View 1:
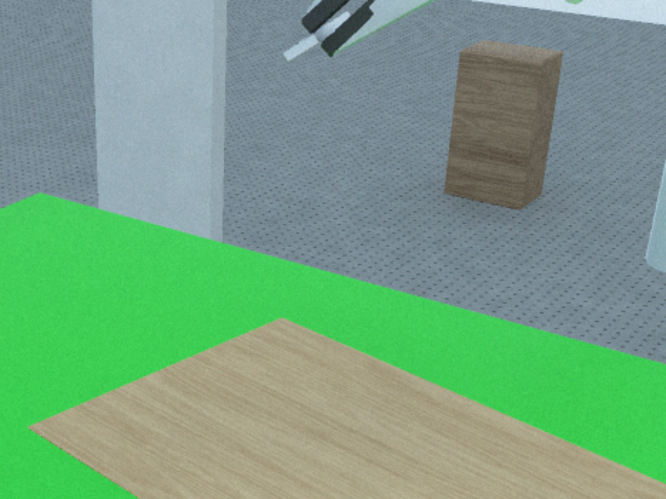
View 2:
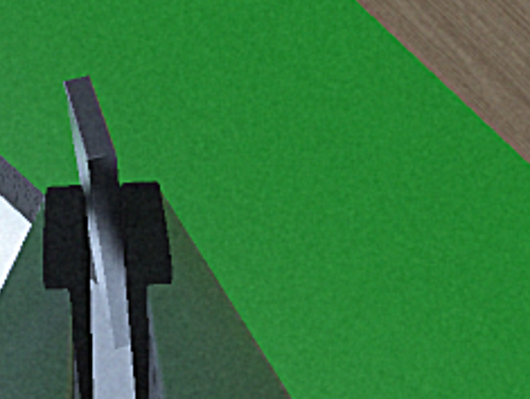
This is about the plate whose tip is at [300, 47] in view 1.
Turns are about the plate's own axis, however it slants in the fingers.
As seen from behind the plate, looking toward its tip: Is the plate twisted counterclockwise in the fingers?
Yes
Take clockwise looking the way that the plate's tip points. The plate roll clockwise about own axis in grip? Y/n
No
